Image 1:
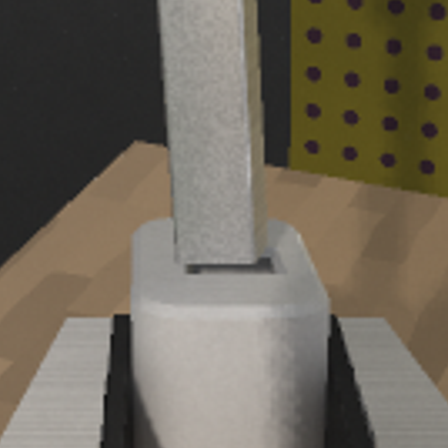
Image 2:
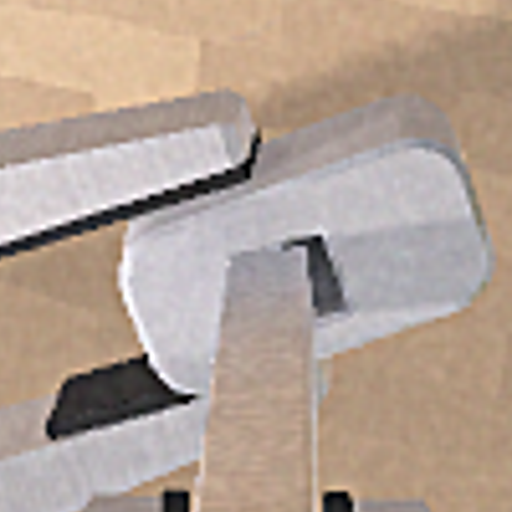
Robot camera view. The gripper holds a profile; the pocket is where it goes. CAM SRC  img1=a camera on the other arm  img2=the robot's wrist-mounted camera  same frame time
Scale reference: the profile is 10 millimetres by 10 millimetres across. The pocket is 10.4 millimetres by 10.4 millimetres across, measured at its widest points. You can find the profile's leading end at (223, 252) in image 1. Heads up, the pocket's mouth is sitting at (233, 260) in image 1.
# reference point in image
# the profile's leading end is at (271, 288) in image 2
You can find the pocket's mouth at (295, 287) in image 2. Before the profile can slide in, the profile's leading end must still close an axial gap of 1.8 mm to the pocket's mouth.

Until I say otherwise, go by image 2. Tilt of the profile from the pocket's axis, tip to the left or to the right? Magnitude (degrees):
right, 1.2°

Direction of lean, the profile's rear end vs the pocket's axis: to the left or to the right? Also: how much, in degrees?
left, 1.2°

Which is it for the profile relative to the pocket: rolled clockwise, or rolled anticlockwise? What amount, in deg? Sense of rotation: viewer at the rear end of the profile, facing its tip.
clockwise, 14.6°

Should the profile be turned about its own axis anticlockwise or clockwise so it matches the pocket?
anticlockwise
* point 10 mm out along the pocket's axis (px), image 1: (234, 182)
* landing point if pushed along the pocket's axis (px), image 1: (223, 266)
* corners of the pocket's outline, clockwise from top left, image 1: (190, 250), (270, 249), (278, 271), (193, 272)
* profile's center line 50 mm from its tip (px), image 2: (264, 420)
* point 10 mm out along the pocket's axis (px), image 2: (296, 314)

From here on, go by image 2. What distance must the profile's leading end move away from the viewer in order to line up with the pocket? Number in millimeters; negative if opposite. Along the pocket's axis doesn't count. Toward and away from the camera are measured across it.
0.6

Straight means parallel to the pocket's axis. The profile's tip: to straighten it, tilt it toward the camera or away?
Toward, by 3.7°.

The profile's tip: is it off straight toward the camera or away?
Away, by 3.7°.
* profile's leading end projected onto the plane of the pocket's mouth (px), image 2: (270, 284)

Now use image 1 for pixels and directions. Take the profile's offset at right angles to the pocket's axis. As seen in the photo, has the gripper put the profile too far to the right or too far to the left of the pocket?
It has put it too far to the left.

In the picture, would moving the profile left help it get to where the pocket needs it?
No
